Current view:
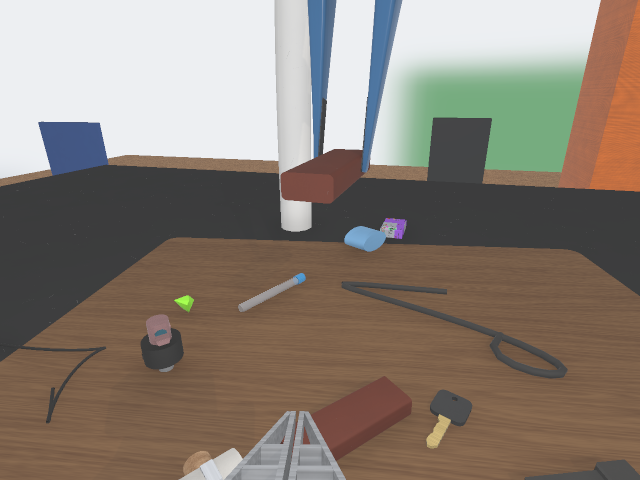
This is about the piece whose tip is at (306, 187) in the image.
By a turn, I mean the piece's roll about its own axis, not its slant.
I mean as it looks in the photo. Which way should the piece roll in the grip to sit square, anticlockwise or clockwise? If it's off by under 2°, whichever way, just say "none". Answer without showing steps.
none
